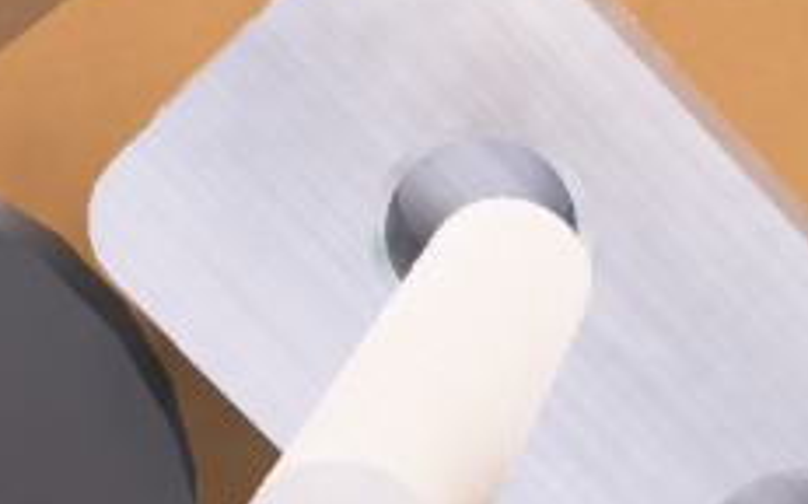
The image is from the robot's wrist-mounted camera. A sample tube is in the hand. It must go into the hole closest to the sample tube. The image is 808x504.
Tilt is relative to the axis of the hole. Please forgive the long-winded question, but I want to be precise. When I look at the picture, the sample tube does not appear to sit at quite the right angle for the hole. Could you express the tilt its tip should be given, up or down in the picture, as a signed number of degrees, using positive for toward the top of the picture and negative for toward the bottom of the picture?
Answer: -6°
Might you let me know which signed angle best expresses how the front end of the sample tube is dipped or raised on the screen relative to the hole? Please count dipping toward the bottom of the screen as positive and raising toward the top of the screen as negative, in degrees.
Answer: -6°
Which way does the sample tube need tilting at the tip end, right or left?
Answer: Left
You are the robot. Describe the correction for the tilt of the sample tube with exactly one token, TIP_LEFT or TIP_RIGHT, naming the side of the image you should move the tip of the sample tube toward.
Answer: TIP_LEFT
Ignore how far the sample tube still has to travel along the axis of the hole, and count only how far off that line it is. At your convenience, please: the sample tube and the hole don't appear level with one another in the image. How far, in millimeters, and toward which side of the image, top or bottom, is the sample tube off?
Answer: Toward the top, 2.5 mm
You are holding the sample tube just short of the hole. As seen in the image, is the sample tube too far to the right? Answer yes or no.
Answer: Yes
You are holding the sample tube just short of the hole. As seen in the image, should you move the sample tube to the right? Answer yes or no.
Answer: No
